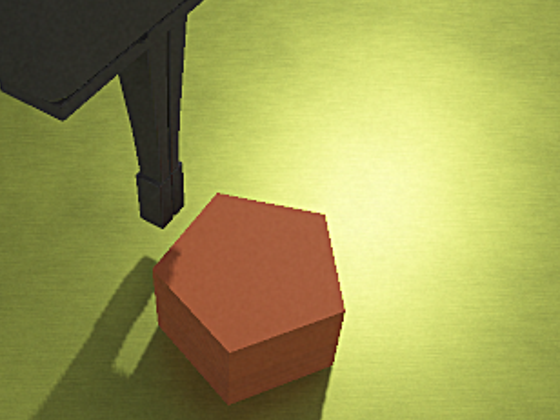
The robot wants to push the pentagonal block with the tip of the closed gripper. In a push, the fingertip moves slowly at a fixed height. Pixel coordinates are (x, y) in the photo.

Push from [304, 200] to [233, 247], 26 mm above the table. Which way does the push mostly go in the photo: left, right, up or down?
left

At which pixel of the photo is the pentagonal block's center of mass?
[252, 293]

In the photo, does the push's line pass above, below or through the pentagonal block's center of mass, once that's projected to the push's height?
Above it

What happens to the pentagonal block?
It slides, and turns counterclockwise by about 20° (seen from above).
